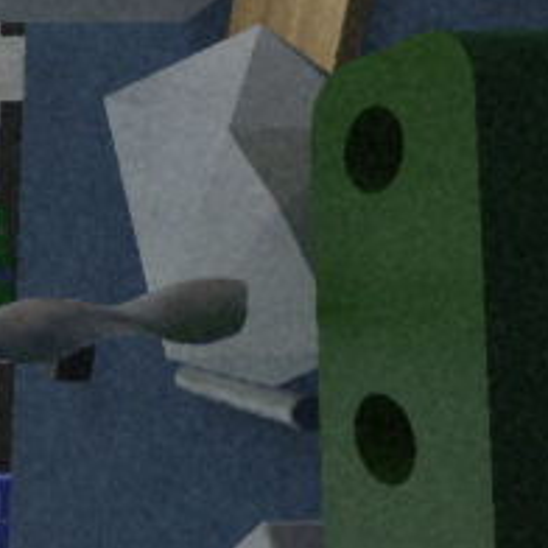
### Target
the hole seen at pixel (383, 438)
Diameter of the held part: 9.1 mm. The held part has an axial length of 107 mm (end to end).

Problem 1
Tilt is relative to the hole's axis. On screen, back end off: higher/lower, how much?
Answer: Lower, 7°
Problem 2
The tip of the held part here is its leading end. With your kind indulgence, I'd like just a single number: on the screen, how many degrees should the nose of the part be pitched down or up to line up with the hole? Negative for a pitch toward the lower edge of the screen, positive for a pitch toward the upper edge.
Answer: -7°
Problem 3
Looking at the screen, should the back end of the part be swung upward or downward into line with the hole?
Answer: upward
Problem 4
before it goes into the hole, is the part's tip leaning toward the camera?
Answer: yes
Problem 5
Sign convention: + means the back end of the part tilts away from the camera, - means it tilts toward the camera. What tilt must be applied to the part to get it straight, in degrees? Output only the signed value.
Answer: -5
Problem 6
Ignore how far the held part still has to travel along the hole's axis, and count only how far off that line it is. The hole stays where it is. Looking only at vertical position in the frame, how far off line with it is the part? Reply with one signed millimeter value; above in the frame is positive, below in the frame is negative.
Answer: +15.8 mm
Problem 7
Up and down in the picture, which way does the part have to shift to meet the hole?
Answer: Down
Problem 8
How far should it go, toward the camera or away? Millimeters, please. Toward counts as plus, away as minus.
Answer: +19.5 mm
